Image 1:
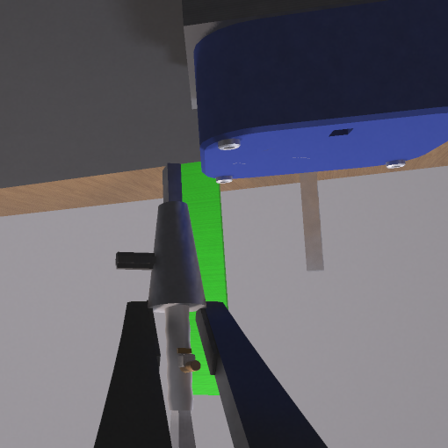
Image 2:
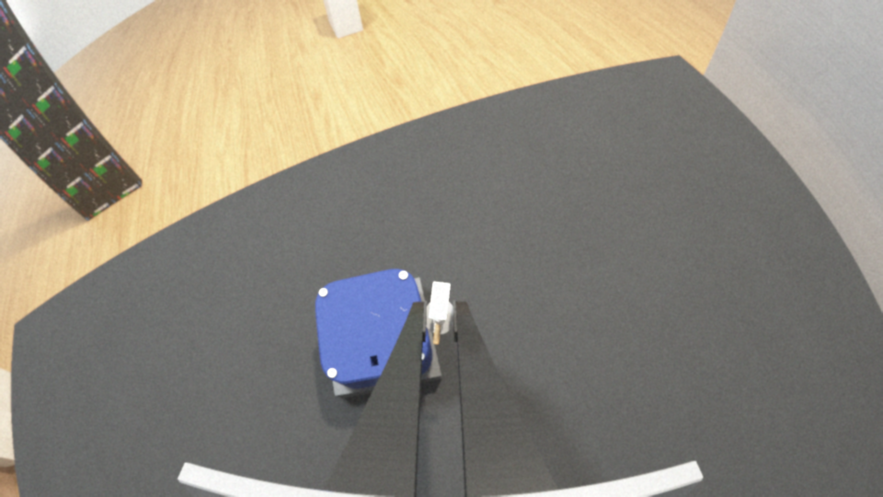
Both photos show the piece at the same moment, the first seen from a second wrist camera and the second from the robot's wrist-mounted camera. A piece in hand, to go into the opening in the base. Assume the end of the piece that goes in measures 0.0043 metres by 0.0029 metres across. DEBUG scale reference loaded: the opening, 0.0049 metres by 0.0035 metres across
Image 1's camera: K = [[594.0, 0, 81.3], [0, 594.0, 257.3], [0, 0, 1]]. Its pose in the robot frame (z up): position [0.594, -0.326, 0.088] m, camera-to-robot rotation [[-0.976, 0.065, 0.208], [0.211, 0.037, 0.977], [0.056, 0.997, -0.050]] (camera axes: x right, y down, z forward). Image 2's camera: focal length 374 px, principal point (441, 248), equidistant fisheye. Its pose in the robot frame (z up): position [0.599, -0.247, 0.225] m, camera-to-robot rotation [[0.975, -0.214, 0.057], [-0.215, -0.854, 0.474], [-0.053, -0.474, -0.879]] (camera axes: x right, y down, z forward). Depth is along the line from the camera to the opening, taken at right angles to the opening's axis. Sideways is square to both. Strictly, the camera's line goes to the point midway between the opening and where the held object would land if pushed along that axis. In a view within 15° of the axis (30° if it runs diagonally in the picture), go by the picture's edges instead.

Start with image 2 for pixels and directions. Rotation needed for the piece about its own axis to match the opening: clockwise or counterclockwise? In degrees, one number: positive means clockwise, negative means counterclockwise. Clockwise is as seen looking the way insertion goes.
-19
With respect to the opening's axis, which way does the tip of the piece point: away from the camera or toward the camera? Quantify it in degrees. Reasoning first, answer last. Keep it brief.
If it were straight, the piece would be seen about 17° from end-on
It's seen about 6° from end-on
Its tail end leans 17 - 6 = 11° toward the camera, so its tip points away from the camera
=> 11 deg away
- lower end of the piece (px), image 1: (171, 167)
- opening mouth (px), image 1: (340, 132)
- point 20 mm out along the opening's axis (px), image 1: (349, 238)
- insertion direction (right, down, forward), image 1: [-0.06, -1.00, 0.05]
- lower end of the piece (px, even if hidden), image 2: (439, 324)
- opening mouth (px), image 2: (374, 360)
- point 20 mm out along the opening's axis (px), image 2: (363, 350)
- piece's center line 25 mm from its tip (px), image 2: (439, 318)
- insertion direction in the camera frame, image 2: [0.05, 0.47, 0.88]
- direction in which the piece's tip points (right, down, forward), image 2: [0.00, 0.30, 0.95]
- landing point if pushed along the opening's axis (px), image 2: (439, 325)
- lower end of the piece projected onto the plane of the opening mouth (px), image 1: (170, 159)
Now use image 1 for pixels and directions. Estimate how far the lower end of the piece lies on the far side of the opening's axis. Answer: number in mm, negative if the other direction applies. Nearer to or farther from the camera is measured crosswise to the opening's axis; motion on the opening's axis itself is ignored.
+7.1
